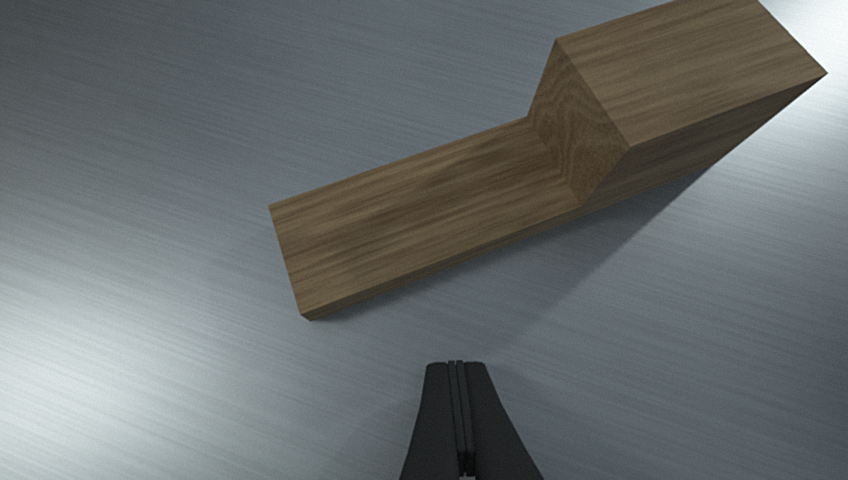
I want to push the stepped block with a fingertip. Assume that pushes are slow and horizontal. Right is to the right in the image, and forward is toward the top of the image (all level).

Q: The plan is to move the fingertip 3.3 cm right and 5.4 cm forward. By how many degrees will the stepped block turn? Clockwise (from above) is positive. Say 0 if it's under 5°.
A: 13
